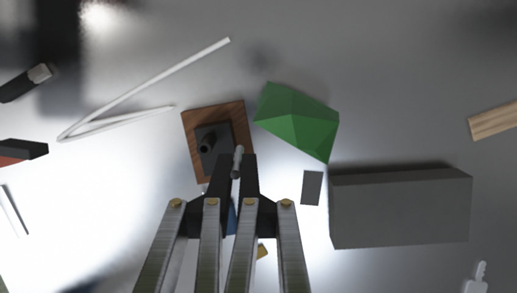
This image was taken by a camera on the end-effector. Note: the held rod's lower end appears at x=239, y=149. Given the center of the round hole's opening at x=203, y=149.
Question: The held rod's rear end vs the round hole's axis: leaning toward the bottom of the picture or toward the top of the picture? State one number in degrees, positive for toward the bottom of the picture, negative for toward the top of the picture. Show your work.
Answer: Tip at x=239, y=149
30 mm back along its center line: x=237, y=165
If it were straight, that would be at x=237, y=162
The difference has a component of 2.2 px toward the bottom of the picture
At about 1.84 px/mm, that's 2.2 / 1.84 = 1.2 mm
Its rear end leans asin(1.2 / 30) = 2° that way, so its tip points toward the top of the picture
Answer: 2
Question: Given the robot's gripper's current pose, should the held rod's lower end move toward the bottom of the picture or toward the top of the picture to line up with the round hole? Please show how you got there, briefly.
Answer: Tip at x=239, y=149, round hole at x=203, y=149
Gap along the axis ≈ 44.8 mm
Pushed straight in, it lands at x=243, y=134
Its miss has a component of 15.2 px toward the top of the picture
Scale that way ≈ 1.33 px/mm
Offset = 15.2 / 1.33 = 11.4 mm
Answer: Down
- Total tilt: 2°
